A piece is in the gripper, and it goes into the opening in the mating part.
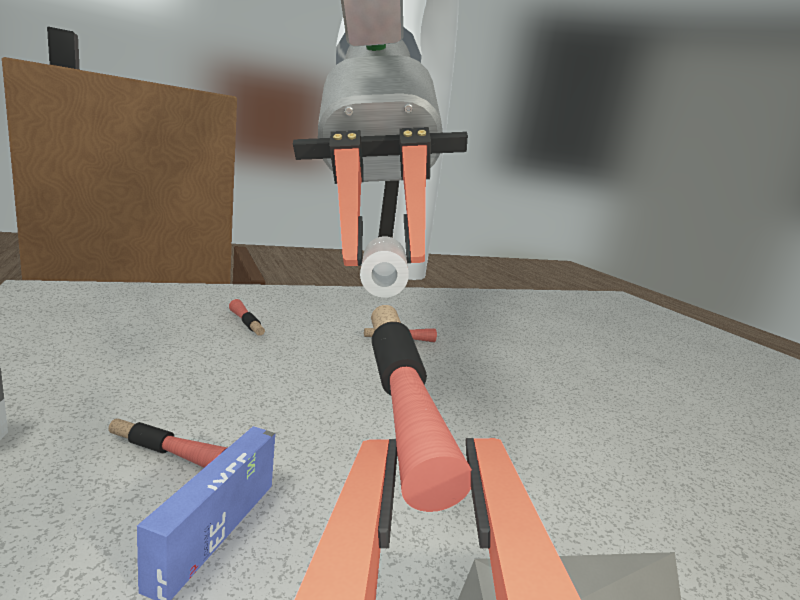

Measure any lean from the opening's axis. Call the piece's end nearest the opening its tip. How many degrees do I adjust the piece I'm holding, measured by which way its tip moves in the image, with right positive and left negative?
9°

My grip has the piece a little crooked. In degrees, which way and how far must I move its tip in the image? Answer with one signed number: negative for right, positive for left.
-9°

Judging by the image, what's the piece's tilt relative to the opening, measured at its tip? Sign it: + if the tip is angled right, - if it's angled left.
-9°

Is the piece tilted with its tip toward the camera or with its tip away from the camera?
It's tilted 7° with its tip toward the camera.

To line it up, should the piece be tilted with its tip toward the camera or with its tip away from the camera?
Tilt it 7° with its tip away from the camera.

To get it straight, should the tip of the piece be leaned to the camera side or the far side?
Lean it 7° to the far side.

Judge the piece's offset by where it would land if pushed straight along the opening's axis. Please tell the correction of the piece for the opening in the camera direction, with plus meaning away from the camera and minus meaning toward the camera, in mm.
-7.3 mm
